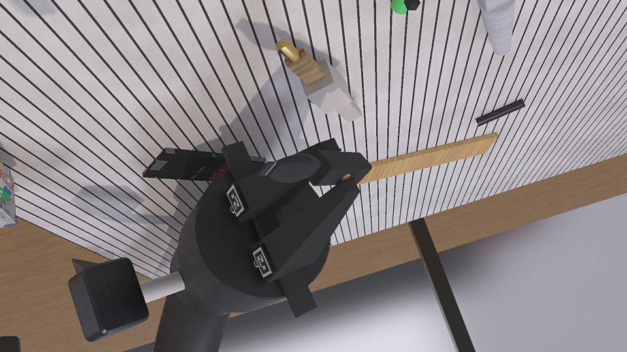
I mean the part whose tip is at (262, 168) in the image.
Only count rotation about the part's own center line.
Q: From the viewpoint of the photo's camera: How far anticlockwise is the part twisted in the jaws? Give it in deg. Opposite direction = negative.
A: +17

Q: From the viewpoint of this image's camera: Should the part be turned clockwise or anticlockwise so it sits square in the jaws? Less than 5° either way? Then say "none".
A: Clockwise

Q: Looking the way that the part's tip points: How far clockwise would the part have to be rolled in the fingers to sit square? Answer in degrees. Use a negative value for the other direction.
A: -17

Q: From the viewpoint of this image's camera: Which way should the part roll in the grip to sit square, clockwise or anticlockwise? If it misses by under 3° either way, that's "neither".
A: Clockwise
